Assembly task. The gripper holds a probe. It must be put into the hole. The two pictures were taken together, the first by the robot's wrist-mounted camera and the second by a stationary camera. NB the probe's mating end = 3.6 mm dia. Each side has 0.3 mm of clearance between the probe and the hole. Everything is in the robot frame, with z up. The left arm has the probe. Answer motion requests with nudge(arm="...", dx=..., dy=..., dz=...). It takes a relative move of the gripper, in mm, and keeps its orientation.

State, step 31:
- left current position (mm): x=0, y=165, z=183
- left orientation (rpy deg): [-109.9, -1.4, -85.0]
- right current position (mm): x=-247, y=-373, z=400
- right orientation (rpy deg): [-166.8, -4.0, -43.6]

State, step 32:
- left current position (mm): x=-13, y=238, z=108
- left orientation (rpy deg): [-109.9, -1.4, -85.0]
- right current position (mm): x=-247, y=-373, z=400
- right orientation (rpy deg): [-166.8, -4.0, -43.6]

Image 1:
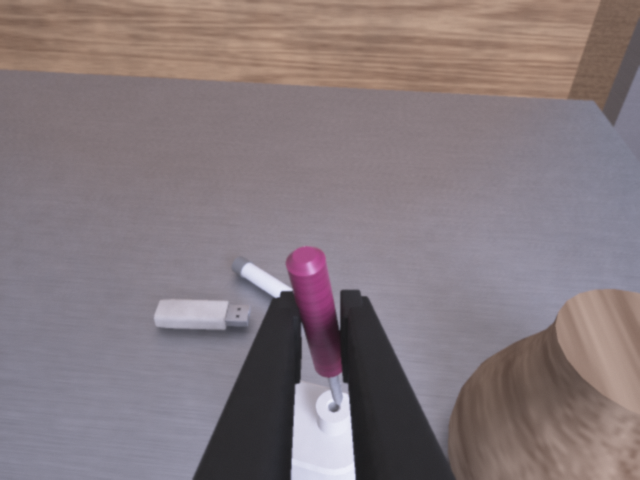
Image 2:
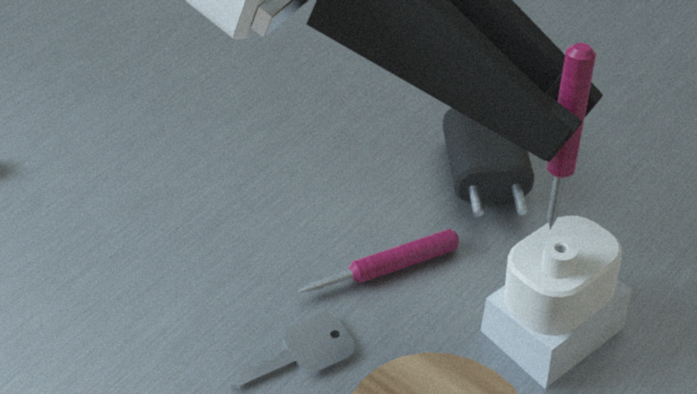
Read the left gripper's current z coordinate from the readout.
108 mm
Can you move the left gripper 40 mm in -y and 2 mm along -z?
nudge(arm="left", dx=0, dy=-40, dz=-2)
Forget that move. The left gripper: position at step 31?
x=0, y=165, z=183
